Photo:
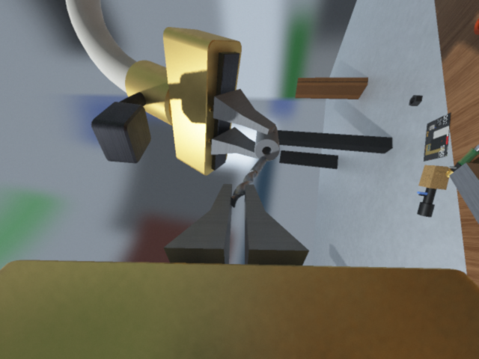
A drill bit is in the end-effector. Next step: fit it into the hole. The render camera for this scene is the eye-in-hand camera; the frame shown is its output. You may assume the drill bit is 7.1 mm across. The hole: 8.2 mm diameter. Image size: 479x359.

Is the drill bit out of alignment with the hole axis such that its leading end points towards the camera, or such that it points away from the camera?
away
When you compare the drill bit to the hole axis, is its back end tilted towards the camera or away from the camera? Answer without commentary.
towards
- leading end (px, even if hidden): [263, 159]
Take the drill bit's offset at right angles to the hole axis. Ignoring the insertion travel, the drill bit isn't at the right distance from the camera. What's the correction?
Bring it closer to the camera.
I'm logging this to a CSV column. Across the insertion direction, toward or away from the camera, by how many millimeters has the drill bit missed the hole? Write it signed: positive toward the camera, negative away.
-8.2
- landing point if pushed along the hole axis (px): [263, 158]
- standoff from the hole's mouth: 0.20 cm
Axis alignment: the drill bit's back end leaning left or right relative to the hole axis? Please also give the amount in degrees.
left, 13°
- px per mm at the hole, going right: 1.1
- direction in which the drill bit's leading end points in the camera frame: [0.36, -0.42, 0.83]
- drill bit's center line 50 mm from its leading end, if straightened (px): [262, 197]
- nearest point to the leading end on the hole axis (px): [266, 151]
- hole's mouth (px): [267, 150]
